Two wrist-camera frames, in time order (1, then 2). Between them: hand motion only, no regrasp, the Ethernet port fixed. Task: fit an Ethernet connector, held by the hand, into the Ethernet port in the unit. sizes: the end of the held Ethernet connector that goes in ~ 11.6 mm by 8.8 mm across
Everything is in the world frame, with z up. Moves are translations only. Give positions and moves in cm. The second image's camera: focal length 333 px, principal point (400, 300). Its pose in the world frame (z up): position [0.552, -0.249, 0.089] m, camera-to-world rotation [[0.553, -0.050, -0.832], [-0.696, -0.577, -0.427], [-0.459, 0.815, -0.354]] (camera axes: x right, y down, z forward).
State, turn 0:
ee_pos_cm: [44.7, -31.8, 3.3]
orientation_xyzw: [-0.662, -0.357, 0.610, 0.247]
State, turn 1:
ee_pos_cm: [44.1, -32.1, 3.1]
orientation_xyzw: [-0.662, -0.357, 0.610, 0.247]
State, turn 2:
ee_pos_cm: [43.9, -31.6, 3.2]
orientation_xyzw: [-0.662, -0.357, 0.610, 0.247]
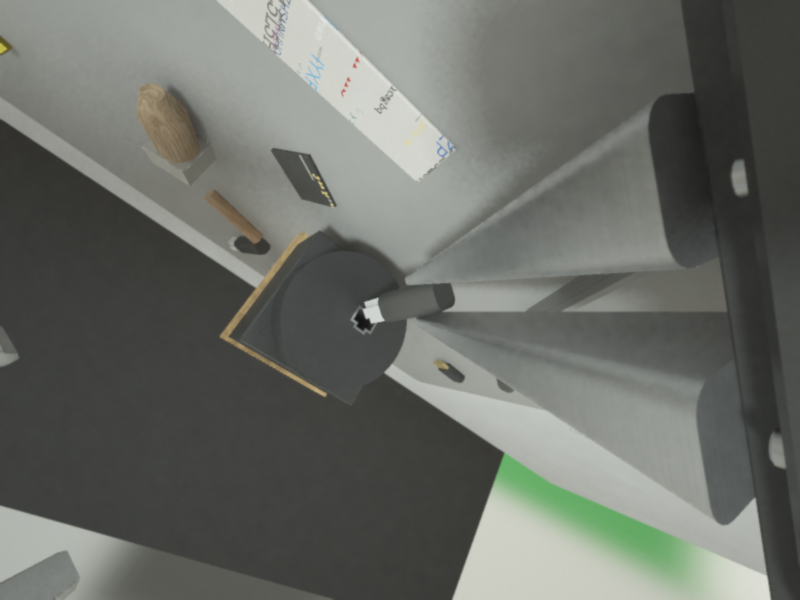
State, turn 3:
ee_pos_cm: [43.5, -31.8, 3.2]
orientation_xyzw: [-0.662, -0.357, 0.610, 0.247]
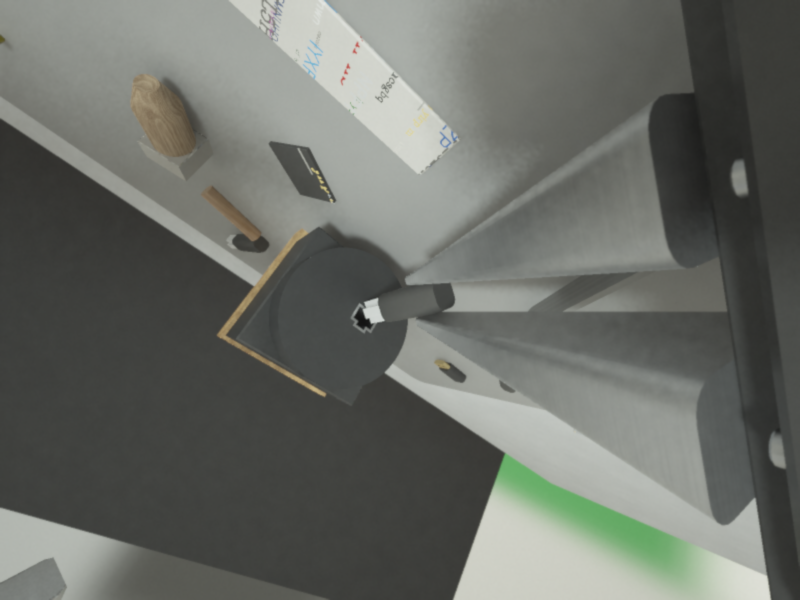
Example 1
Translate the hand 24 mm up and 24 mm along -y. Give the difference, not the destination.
[0.0, -2.4, 2.4]
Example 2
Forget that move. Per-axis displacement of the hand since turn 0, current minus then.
[-1.2, 0.0, -0.1]
